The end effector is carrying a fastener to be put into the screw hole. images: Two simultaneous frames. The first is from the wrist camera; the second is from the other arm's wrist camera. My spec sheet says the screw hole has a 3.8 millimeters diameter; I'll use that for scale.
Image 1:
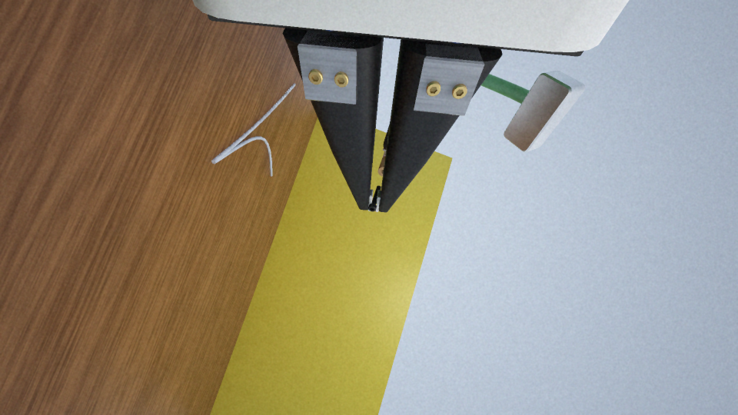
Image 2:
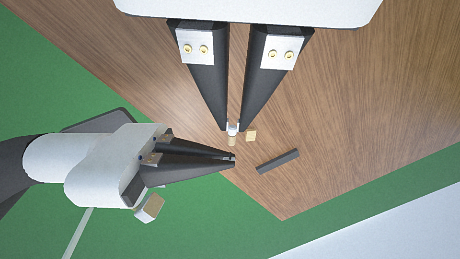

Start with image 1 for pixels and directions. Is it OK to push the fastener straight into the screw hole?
Yes. It's lined up and straight, so slide it straight in.
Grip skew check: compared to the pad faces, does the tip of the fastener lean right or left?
right
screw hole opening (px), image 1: [383, 172]
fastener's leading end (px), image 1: [378, 187]
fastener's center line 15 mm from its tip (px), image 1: [373, 203]
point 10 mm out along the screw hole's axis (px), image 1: [380, 181]
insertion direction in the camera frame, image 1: [0.23, -0.72, 0.66]
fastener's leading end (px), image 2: [230, 152]
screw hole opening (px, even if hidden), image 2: [231, 143]
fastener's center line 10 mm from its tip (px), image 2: [230, 158]
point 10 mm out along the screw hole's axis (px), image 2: [230, 149]
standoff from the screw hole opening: 16 mm
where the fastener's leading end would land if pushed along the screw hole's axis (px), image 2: [231, 143]
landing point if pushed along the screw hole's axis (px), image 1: [383, 171]
